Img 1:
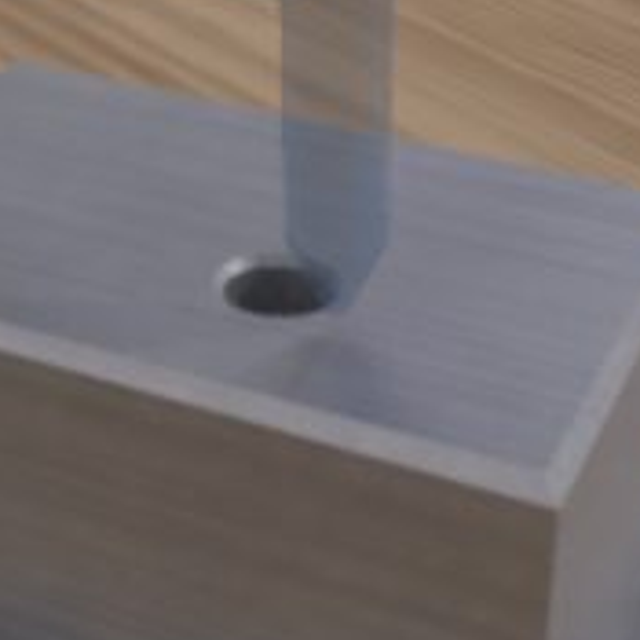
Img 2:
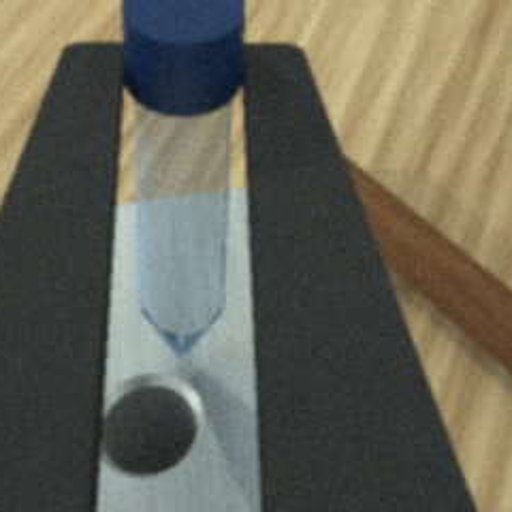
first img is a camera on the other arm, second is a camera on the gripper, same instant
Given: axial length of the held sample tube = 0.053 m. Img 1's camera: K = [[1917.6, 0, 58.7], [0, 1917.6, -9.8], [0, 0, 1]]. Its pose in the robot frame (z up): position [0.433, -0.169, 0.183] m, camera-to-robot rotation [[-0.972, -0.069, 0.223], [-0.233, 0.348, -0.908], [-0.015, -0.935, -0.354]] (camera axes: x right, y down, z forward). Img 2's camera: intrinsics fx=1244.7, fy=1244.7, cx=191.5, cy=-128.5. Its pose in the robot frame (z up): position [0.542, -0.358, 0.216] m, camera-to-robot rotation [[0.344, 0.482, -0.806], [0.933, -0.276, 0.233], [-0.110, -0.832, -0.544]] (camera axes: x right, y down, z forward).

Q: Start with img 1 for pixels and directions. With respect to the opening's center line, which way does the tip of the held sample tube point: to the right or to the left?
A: Right

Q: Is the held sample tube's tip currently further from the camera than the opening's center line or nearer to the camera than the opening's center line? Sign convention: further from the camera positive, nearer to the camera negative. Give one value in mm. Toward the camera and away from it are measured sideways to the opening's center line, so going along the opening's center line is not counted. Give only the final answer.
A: -8

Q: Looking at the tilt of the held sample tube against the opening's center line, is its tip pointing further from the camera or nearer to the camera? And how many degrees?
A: 7° further

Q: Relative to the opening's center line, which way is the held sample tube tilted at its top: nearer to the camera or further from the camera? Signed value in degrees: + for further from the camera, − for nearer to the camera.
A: -7
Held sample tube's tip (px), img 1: [336, 307]
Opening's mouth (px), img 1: [277, 284]
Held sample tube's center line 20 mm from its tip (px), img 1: [336, 138]
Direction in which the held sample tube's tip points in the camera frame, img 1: [0.06, 0.89, 0.45]
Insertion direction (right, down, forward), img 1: [0.01, 0.93, 0.35]
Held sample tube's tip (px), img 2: [181, 347]
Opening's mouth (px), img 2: [148, 423]
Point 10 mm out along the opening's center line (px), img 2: [136, 371]
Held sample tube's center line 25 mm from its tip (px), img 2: [182, 202]
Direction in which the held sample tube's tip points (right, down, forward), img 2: [-0.01, 0.85, 0.53]
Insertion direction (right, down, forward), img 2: [0.11, 0.83, 0.54]
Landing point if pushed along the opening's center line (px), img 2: [183, 356]
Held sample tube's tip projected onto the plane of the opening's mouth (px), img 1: [335, 324]
